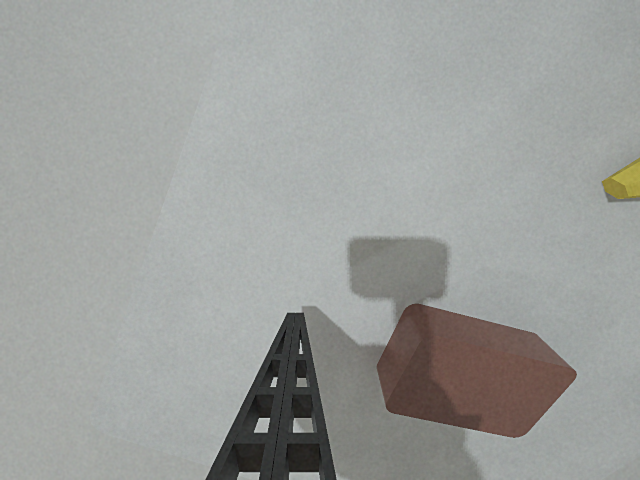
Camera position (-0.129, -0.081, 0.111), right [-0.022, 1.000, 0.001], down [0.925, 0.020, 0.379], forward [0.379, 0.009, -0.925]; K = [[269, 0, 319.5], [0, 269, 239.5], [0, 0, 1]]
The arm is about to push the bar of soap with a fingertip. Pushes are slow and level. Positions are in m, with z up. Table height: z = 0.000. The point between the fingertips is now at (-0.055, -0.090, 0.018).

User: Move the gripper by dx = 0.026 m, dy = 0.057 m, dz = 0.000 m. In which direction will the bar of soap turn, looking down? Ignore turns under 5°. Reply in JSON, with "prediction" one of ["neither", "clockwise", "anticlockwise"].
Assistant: {"prediction": "neither"}

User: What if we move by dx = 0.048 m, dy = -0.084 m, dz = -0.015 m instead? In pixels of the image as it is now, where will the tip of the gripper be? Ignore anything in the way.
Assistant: (143, 368)

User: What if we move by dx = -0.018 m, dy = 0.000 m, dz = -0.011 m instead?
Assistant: (297, 267)

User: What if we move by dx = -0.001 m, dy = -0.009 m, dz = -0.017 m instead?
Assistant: (280, 292)
